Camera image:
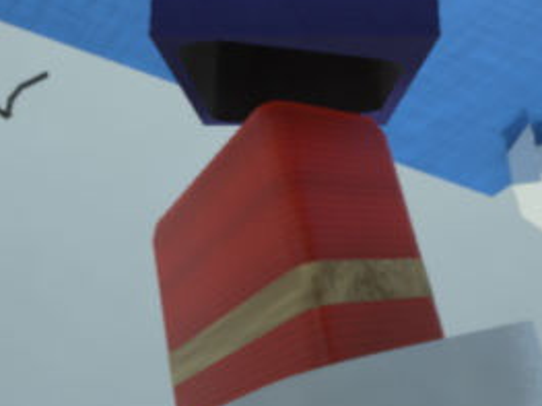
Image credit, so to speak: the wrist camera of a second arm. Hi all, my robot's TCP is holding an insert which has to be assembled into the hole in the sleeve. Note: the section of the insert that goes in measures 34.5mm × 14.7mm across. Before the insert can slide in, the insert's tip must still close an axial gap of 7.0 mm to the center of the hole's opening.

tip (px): [268, 167]
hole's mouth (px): [294, 90]
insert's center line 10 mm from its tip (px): [292, 277]
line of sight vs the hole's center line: 79°
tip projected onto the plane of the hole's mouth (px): [269, 92]

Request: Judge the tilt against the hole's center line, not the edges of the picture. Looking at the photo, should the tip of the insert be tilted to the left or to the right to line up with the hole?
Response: To the right.

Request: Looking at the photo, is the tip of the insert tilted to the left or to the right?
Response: To the left.

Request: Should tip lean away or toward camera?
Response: toward

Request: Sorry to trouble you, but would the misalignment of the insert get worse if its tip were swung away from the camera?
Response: Yes

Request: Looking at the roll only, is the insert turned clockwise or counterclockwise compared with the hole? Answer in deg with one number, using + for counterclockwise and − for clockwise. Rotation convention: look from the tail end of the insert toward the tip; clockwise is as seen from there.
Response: -24

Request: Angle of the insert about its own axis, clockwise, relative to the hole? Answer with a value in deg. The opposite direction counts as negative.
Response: 24
